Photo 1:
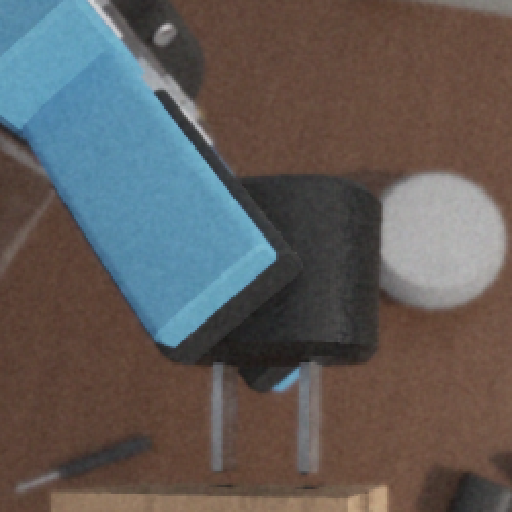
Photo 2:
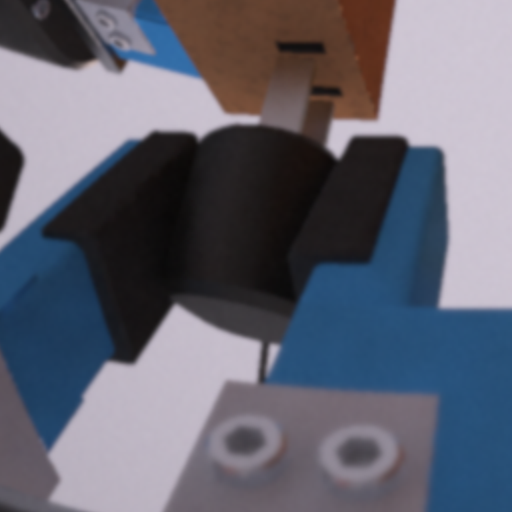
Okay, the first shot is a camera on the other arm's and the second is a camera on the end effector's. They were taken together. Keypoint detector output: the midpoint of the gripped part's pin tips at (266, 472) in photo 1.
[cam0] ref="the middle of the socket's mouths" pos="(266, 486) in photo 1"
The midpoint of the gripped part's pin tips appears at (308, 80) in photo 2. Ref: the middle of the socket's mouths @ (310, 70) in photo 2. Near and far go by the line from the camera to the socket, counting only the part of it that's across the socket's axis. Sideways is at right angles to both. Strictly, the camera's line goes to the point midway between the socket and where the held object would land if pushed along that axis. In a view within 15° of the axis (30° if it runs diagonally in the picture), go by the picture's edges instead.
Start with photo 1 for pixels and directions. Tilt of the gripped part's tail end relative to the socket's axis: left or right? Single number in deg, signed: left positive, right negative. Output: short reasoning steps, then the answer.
Tip at (266, 472)
30 mm back along its center line: (271, 262)
If it were straight, that would be at (272, 264)
The difference has a component of 1.0 px left
At about 6.89 px/mm, that's 1.0 / 6.89 = 0.1 mm
Its tail end leans asin(0.1 / 30) = 0° that way
Answer: 0
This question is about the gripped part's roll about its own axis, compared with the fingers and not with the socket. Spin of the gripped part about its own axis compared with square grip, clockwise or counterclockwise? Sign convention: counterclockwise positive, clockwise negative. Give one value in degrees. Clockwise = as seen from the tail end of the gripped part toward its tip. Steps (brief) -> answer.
Across its tip, its midline runs from (220, 471) to (314, 473)
Square in the fingers, that would run from (220, 471) to (314, 473)
So it's rolled about 0°
Answer: 0
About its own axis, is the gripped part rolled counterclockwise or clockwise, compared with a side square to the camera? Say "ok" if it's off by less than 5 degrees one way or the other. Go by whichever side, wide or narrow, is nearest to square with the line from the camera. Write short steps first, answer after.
Across its tip, its midline runs from (220, 471) to (314, 473)
Square to the camera, that would run from (216, 472) to (315, 472)
So it's rolled about 18° clockwise
Answer: clockwise
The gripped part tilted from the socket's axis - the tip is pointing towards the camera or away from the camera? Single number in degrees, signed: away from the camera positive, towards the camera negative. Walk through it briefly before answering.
If it were straight, the gripped part would be seen about 88° from end-on
It's seen about 86° from end-on
Its tail end leans 88 - 86 = 2° towards the camera, so its tip points away from the camera
Answer: 2
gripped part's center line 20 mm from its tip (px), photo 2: (280, 195)
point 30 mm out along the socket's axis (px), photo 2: (276, 246)
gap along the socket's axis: 2.0 mm
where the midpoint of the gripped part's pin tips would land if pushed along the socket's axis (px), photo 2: (310, 70)
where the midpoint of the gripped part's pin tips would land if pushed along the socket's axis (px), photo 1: (266, 486)
